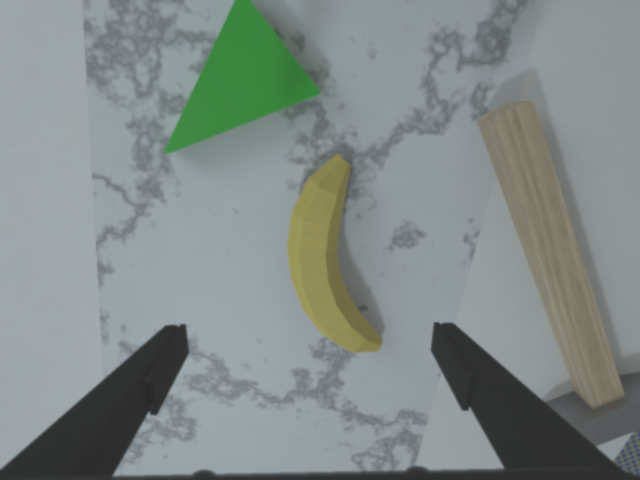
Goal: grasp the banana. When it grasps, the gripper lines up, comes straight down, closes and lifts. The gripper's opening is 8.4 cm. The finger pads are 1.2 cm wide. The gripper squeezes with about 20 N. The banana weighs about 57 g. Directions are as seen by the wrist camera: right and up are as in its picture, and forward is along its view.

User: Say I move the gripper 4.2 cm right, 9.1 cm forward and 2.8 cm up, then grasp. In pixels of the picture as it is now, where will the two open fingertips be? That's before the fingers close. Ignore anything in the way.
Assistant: [315, 249] and [456, 248]

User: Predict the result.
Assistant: A finger hits the banana on the way in.

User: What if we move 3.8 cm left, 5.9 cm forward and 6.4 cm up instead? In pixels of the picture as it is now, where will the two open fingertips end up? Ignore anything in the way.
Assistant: [155, 179] and [322, 179]

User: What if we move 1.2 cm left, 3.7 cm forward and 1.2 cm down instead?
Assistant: [190, 342] and [379, 341]
